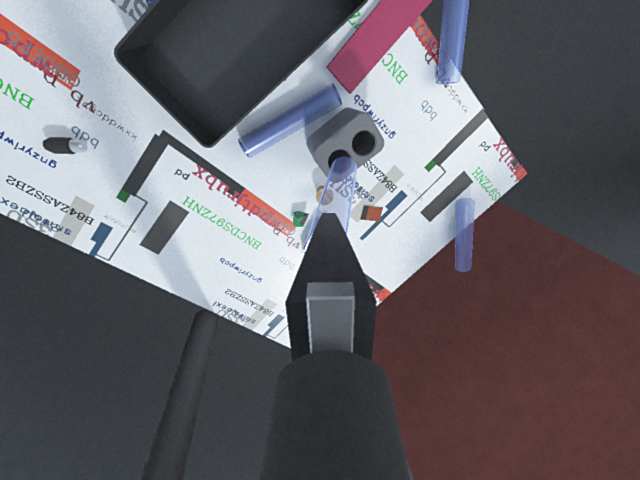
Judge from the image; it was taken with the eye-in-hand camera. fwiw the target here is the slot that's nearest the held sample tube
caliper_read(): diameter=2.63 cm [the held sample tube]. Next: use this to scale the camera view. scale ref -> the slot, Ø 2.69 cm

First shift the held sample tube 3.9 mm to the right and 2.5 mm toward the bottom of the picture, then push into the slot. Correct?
Not yet. Tilt the held sample tube's tail end 17.9° to the right and 8.3° toward the top of the picture, pivoting on its tip. Then make that move, and slide it straight in.
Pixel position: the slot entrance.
x=339, y=161
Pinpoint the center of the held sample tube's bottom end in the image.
x=344, y=168
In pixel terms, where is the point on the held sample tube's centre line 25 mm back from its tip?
x=341, y=179
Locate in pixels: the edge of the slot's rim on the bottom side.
x=339, y=173
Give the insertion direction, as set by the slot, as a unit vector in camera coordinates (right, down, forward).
[-0.15, -0.49, 0.86]
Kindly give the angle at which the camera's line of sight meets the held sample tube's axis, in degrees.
23.8
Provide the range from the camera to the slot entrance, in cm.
32.9 cm
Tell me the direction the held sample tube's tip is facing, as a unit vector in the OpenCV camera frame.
[0.17, -0.60, 0.78]
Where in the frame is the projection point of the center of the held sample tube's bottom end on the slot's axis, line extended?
x=347, y=171
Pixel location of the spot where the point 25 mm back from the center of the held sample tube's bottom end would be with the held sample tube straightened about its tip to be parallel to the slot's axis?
x=350, y=176
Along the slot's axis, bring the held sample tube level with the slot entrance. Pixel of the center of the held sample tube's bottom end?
x=336, y=159
